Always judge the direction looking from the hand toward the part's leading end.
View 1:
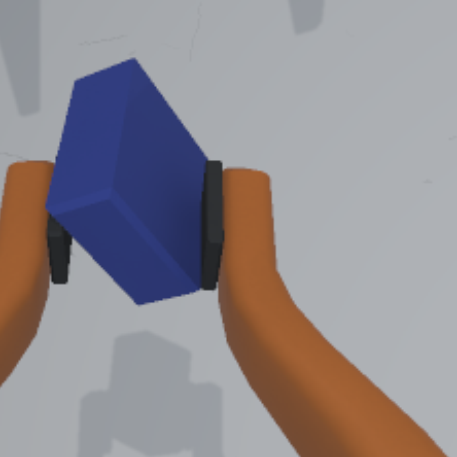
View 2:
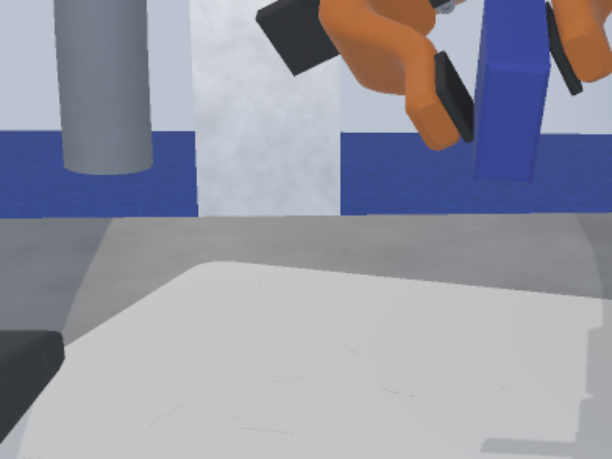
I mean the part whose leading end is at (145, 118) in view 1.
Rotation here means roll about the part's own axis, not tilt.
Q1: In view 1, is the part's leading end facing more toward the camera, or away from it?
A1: Away

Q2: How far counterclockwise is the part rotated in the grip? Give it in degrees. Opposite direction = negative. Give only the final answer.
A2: +31
